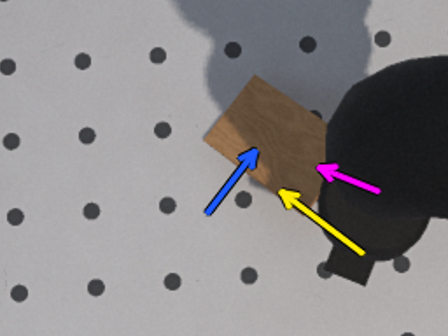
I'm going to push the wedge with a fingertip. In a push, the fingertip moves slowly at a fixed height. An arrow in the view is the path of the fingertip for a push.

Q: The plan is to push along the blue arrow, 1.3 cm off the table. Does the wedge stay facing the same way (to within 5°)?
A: No.
